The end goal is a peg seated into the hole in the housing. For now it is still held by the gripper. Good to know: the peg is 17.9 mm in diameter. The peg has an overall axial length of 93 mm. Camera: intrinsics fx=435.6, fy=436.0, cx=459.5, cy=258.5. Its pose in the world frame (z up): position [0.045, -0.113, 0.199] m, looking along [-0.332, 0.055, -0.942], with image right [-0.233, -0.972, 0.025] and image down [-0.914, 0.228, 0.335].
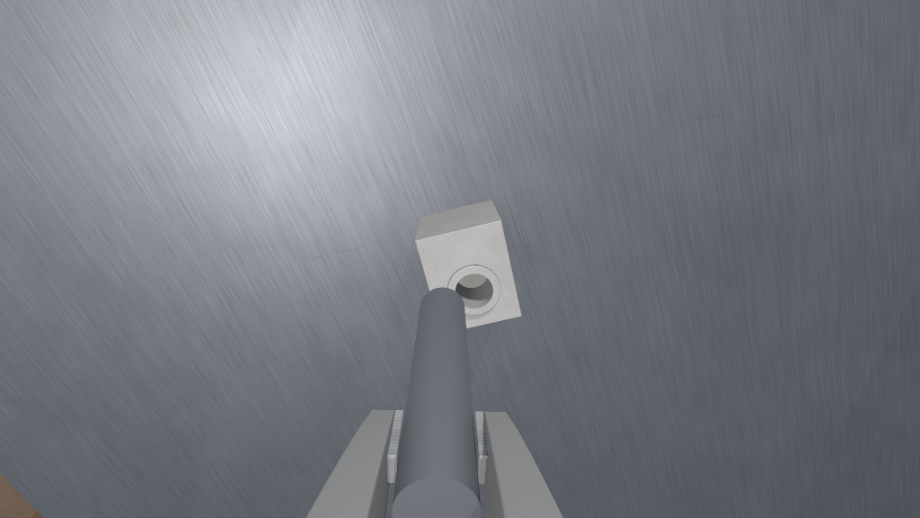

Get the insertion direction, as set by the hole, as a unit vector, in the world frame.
[0.00, 0.00, -1.00]
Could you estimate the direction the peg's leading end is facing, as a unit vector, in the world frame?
[0.00, 0.00, -1.00]
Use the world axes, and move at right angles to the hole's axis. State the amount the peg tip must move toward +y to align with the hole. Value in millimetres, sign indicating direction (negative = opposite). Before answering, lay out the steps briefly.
Move to the right ≈ 14.3 mm, along [-0.18, -0.98, 0.00]
Move away from the viewer ≈ 7.9 mm, along [-0.98, 0.18, 0.00]
y: 14.3 × -0.98 + 7.9 × 0.18 = -12.6 mm
Answer: -12.6
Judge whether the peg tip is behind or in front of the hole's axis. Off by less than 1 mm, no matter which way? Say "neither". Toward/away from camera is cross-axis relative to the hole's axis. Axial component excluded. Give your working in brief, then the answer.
Leading end at (442, 307), hole at (474, 291)
Gap along the axis ≈ 32.2 mm
Pushed straight in, it lands at (443, 277)
Its miss has a component of 15.3 px toward the viewer
Scale that way ≈ 1.94 px/mm
Offset = 15.3 / 1.94 = 7.9 mm
Answer: in front
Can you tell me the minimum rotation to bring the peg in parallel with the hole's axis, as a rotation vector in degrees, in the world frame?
[0, 0, 0]
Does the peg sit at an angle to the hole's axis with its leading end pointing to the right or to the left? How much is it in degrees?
0°
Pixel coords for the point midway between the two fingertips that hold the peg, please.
(439, 422)
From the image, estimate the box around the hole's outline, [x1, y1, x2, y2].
[455, 273, 493, 308]
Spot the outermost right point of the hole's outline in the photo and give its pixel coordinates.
(493, 290)
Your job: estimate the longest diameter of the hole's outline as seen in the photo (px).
38
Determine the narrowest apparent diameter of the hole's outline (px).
35
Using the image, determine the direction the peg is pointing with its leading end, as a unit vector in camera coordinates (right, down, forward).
[-0.03, -0.34, 0.94]
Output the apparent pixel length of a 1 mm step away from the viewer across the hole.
1.9
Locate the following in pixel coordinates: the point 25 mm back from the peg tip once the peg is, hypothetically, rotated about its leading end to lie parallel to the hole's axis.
(441, 339)
